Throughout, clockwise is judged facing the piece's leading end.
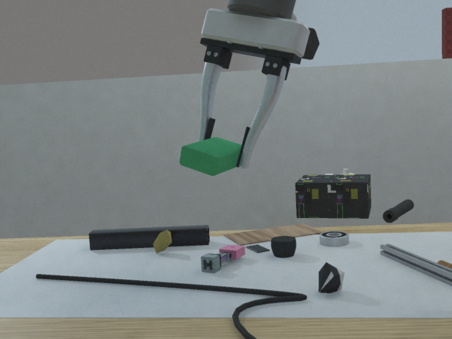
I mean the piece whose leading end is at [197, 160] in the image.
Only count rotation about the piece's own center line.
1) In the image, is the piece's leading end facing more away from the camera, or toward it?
toward
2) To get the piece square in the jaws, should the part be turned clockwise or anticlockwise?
anticlockwise
